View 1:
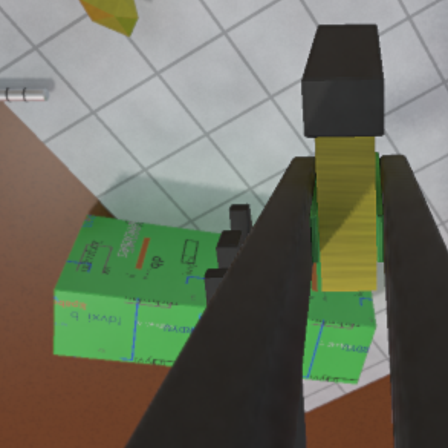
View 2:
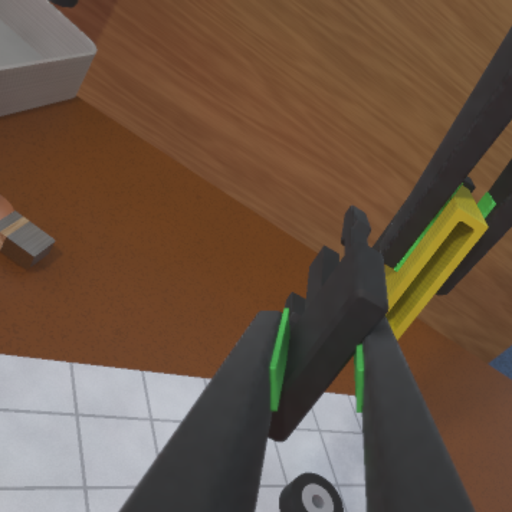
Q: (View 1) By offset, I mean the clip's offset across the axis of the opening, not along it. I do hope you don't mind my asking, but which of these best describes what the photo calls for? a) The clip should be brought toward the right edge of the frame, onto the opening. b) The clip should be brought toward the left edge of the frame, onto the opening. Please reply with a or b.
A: a
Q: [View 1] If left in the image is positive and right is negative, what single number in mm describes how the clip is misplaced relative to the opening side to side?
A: +25 mm
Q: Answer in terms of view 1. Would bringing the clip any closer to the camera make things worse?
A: No
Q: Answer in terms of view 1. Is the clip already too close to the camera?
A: No
